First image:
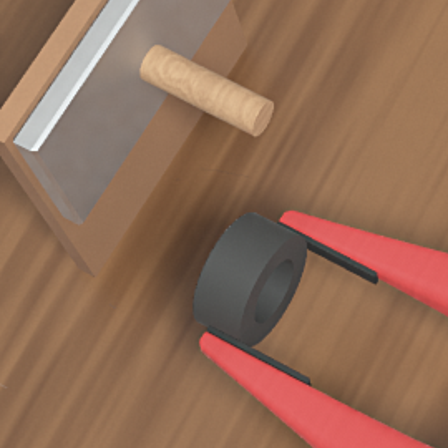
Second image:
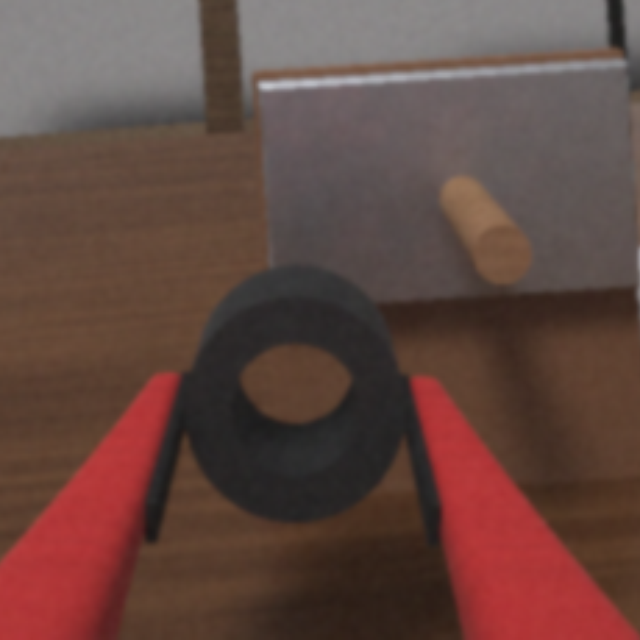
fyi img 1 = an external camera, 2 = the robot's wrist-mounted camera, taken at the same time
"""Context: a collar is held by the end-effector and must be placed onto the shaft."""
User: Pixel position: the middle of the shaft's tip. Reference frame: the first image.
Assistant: [263, 118]

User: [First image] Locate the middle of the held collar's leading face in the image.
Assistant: [227, 267]

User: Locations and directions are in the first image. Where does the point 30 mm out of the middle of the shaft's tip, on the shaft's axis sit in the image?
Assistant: [364, 170]

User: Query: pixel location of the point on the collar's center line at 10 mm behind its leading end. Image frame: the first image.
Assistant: [260, 284]

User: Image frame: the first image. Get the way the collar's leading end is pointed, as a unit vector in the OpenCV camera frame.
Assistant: [-0.88, -0.44, 0.17]

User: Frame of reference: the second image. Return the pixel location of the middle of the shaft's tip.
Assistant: [502, 254]

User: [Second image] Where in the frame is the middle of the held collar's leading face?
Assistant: [295, 364]

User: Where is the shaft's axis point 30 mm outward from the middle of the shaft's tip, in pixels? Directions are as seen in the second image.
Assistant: [558, 332]

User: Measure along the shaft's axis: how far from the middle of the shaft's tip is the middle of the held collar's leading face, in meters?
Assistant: 0.009 m

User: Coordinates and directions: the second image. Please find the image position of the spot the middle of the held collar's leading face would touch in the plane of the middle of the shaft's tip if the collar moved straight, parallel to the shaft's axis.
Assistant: [296, 339]

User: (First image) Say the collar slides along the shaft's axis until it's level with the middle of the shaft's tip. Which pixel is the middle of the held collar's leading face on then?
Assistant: [197, 252]

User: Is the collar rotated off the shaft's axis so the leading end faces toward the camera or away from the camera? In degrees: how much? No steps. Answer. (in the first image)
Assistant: away, 2°

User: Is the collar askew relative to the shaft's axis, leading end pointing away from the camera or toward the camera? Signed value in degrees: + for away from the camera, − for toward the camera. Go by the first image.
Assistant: 2

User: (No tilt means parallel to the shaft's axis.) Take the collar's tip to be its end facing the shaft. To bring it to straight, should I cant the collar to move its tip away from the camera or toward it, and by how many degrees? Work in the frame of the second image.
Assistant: Tip toward the camera, 2°

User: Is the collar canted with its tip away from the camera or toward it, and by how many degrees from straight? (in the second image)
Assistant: Tip away from the camera, 2°
